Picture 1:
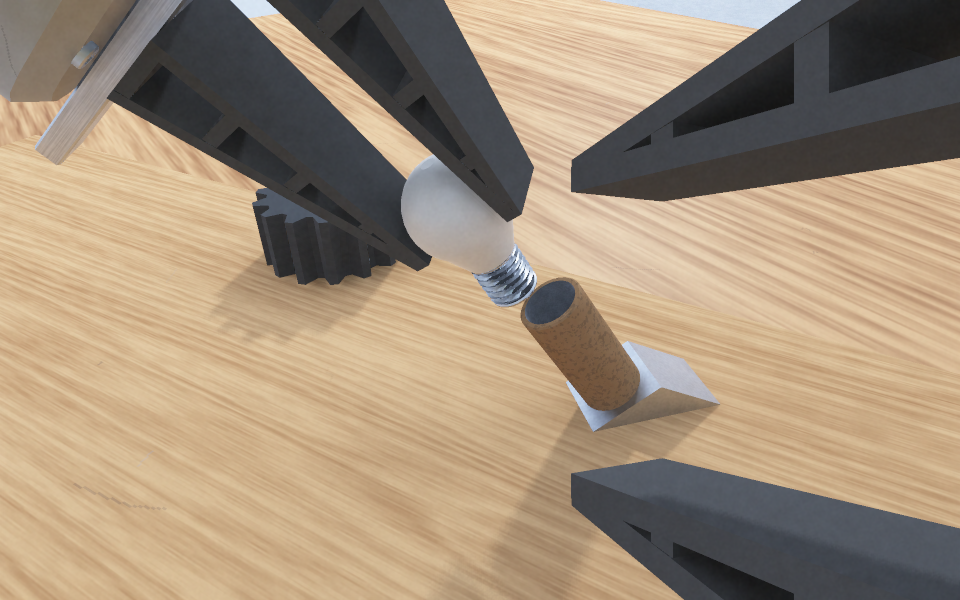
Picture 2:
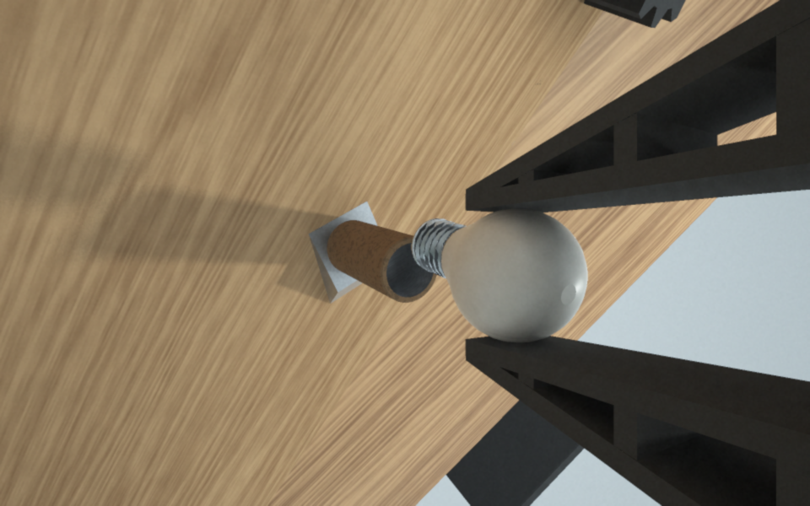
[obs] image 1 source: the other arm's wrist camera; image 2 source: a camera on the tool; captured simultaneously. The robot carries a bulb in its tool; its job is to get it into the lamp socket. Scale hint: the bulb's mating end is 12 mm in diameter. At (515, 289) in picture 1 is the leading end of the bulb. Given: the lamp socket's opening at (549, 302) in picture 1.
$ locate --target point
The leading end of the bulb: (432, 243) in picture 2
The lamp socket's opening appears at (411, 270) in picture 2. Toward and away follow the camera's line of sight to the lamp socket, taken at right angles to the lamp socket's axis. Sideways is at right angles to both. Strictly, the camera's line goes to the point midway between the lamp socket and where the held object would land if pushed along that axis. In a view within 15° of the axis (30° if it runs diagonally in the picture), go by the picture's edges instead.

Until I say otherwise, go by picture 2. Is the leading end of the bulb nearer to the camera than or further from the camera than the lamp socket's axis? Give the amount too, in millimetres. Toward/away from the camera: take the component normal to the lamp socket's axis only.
0.2 mm further
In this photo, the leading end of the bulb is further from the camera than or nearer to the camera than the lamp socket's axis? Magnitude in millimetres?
0.2 mm further
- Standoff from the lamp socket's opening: 4.5 mm
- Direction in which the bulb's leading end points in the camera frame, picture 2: [-0.50, -0.22, 0.83]
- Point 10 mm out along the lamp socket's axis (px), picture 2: (435, 280)
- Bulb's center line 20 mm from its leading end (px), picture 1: (471, 227)
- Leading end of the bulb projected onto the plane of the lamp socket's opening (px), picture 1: (524, 301)
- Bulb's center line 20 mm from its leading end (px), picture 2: (492, 266)
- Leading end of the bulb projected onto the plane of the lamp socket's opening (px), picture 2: (421, 240)
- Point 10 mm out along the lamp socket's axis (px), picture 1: (527, 272)
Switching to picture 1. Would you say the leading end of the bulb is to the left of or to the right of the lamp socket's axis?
Left
